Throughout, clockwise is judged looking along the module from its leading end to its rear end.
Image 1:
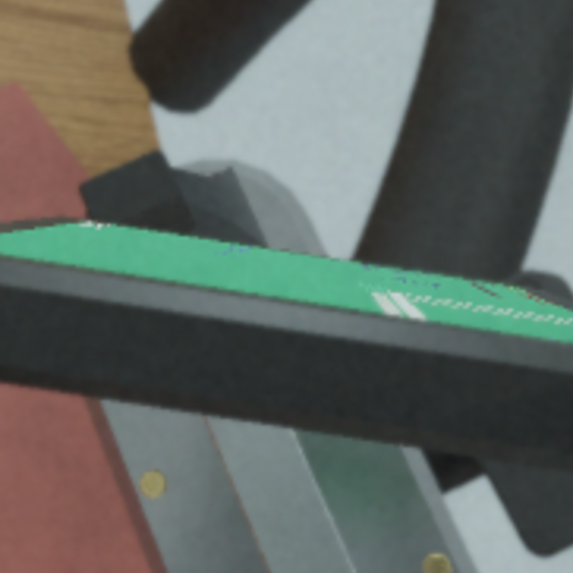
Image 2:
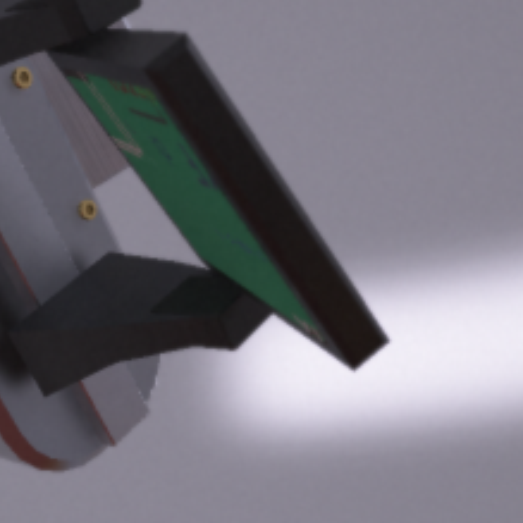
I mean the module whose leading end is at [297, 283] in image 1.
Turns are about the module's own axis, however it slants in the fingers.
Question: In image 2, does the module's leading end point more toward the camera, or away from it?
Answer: Toward
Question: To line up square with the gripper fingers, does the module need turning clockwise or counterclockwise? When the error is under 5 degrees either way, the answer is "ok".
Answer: Clockwise
